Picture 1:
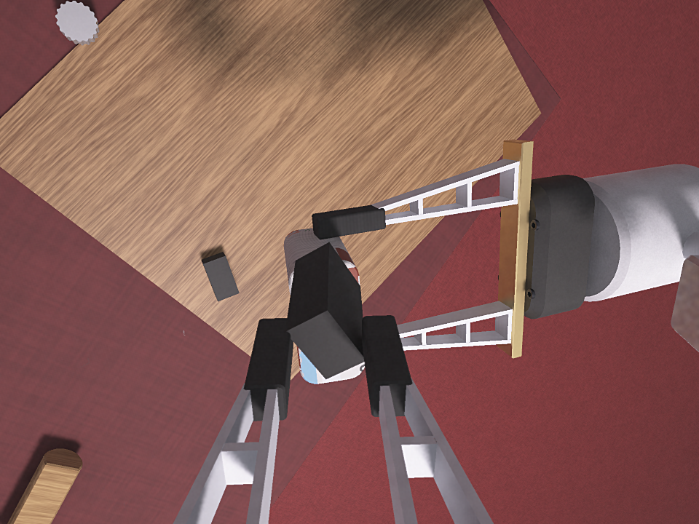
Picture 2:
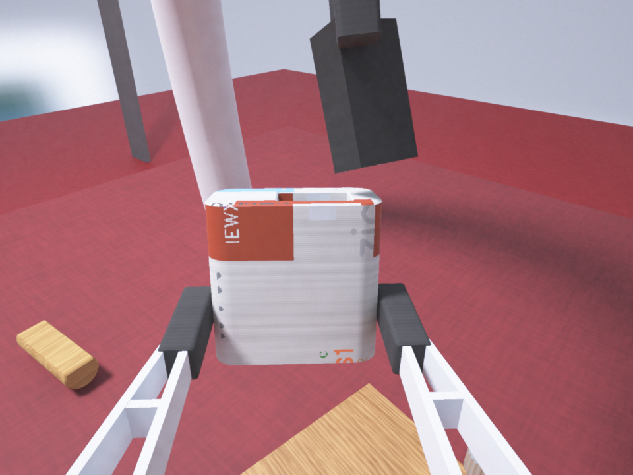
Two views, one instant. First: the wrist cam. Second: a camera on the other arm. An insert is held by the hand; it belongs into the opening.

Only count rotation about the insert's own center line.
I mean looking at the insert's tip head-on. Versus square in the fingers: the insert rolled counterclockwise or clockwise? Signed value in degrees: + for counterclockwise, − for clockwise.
-31.3
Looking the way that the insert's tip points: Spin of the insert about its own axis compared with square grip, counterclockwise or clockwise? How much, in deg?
31.3° counterclockwise
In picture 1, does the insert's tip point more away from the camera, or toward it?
away
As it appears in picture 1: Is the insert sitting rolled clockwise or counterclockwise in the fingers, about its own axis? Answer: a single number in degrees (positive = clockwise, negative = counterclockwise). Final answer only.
-31.3
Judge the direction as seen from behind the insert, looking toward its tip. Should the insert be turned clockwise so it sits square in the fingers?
yes
